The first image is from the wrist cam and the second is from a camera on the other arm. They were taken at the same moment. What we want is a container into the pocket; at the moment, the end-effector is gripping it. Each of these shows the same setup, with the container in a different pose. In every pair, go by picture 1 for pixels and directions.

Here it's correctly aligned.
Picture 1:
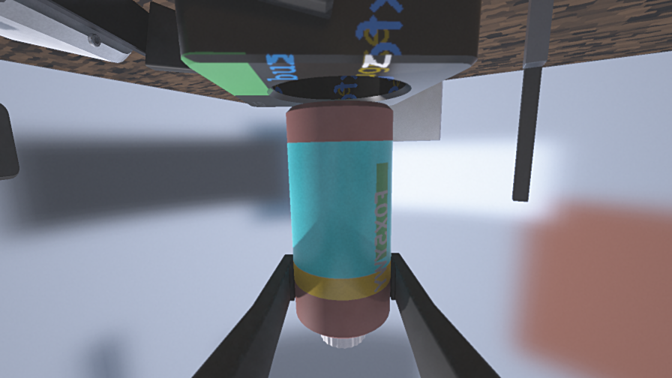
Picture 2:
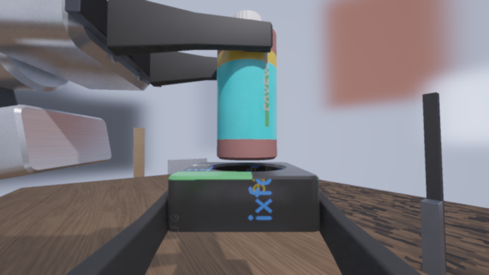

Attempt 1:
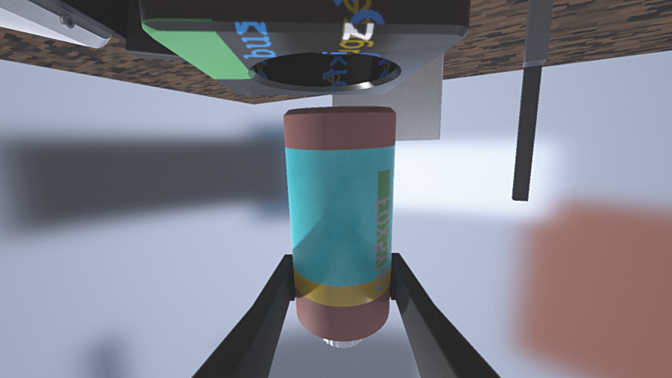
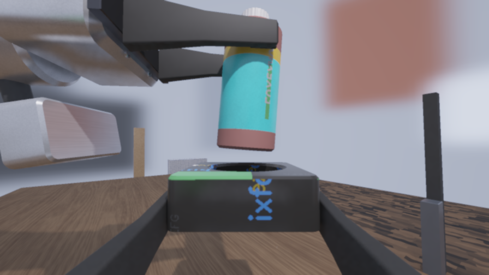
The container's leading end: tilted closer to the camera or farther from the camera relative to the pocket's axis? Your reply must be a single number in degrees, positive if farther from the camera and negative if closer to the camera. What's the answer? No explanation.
-4

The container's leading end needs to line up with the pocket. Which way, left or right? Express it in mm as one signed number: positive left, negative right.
+5
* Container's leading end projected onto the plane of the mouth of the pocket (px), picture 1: [338, 76]
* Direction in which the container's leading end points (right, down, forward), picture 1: [-0.02, -0.97, -0.25]
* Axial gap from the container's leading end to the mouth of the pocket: 12 mm

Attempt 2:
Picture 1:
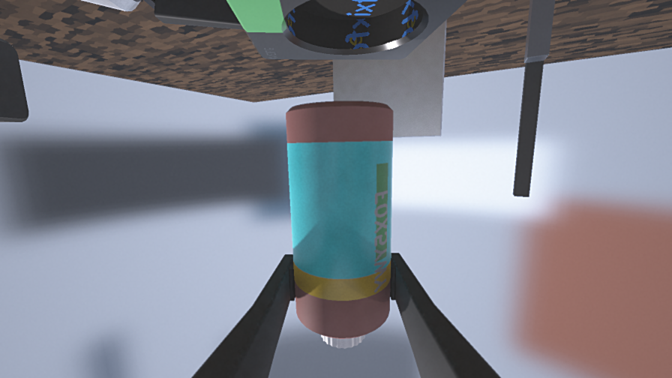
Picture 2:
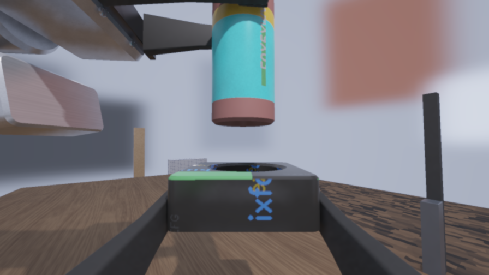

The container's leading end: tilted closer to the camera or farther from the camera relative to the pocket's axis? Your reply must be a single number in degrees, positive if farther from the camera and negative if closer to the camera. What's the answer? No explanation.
0

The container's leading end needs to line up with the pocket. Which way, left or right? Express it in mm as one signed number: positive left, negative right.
-6
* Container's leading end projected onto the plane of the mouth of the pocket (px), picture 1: [337, 28]
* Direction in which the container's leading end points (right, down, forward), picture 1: [-0.02, -0.98, -0.18]
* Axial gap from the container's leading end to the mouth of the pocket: 29 mm

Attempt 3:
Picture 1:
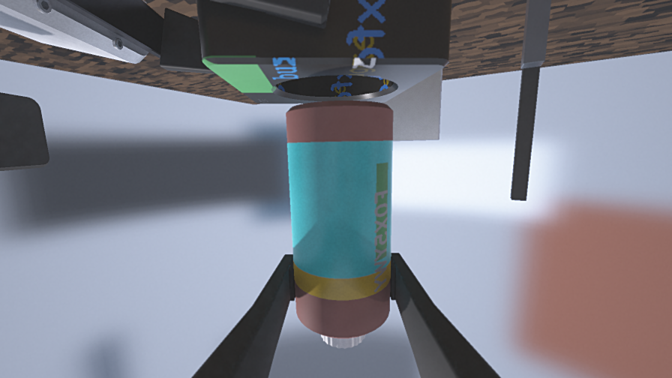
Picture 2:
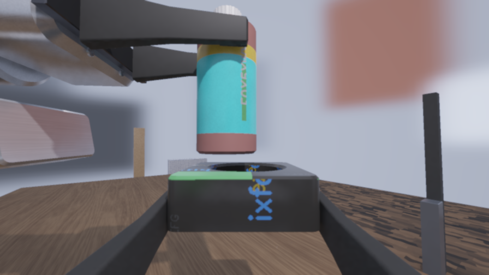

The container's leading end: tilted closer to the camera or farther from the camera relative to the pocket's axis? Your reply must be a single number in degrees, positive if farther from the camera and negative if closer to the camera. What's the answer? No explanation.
0

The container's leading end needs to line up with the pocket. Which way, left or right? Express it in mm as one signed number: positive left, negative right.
+2
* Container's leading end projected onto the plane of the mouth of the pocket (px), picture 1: [338, 84]
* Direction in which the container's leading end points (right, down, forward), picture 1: [-0.02, -0.98, -0.18]
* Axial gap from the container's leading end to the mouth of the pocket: 9 mm
